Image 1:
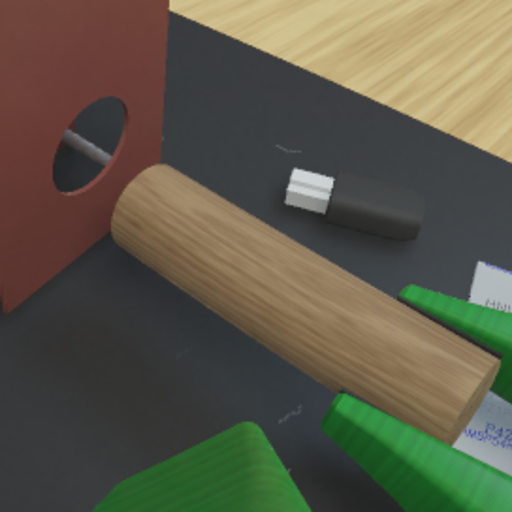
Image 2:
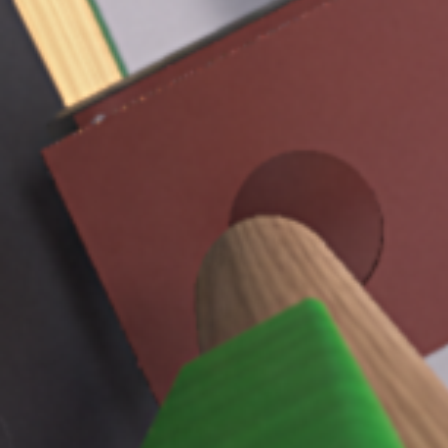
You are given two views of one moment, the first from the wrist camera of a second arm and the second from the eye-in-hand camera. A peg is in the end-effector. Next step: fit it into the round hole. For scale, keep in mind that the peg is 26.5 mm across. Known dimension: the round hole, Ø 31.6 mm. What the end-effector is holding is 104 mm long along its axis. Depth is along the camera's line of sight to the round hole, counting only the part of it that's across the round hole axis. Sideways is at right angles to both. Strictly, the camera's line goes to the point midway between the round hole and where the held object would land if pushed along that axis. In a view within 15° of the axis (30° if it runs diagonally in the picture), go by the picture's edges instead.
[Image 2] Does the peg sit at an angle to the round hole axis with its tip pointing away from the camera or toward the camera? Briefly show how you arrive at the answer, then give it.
If it were straight, the peg would be seen about 22° from end-on
It's seen about 16° from end-on
Its rear end leans 22 - 16 = 6° toward the camera, so its tip points away from the camera
So: away

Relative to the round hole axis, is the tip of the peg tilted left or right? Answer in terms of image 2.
left

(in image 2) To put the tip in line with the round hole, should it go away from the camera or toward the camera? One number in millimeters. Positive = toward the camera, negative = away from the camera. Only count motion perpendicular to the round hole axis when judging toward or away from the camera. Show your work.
Image 2: tip at (269, 297), round hole at (305, 230)
Image 1: tip at (145, 206), round hole at (91, 146)
Let g be the gap along the axis, d the offset away from image 2's camera, and s the offset to the right in image 2
s ≈ -10.1 mm
In image 2 it looks 7.8 mm out along the axis: 0.32 g + 0.94 d + 0.09 s = 7.8
In image 1 it looks 21.7 mm out along the axis: 0.85 g + 0.4 d - 0.34 s = 21.7
Solving: g = 20.4 mm, d = 2.3 mm
So: 2.3

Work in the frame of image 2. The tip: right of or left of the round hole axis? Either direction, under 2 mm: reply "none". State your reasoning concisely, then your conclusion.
Tip at (269, 297), round hole at (305, 230)
Gap along the axis ≈ 20.5 mm
Pushed straight in, it lands at (261, 254)
Its miss has a component of 49.5 px left
Scale that way ≈ 4.92 px/mm
Offset = 49.5 / 4.92 = 10.1 mm
So: left
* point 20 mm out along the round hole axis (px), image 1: (145, 179)
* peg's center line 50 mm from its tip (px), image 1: (286, 296)
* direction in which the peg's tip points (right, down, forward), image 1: [-0.73, -0.39, 0.56]
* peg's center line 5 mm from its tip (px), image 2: (272, 305)
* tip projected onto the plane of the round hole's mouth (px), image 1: (92, 172)

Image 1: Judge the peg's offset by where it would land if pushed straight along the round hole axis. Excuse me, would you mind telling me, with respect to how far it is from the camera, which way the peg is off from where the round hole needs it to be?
Too far from the camera
